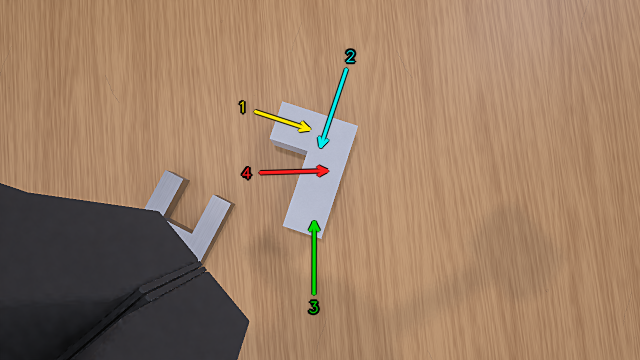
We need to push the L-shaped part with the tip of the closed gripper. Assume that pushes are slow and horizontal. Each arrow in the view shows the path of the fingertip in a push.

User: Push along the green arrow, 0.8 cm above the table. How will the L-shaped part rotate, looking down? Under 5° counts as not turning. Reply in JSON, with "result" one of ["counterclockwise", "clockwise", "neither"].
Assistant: {"result": "neither"}

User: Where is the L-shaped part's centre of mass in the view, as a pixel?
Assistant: (314, 165)
